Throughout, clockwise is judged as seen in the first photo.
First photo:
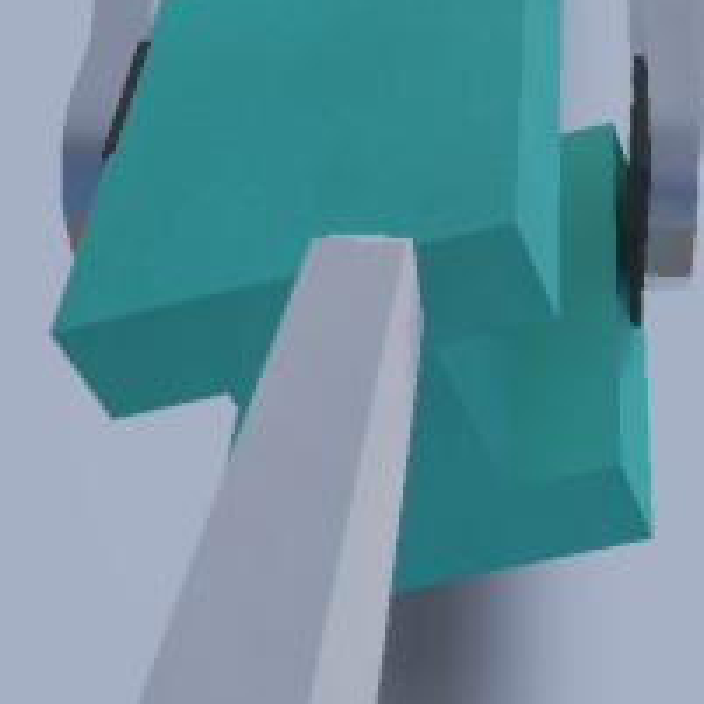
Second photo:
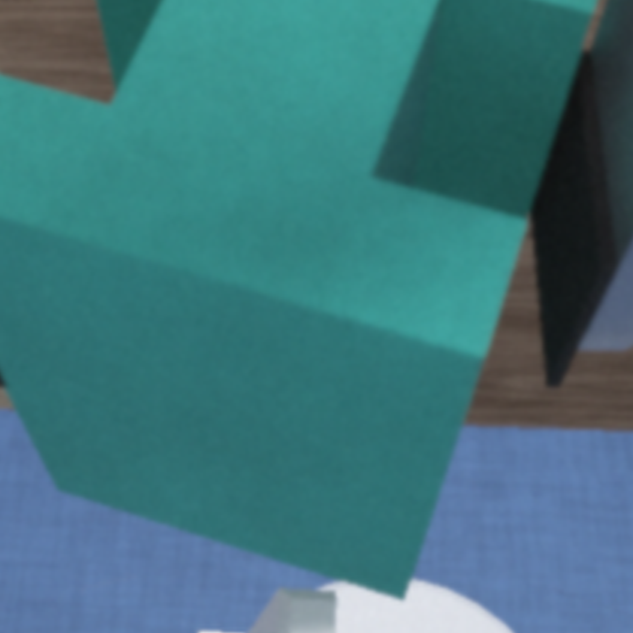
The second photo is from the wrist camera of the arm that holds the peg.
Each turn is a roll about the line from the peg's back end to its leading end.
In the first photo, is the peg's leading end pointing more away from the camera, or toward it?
Toward
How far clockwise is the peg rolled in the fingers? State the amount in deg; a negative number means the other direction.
-19
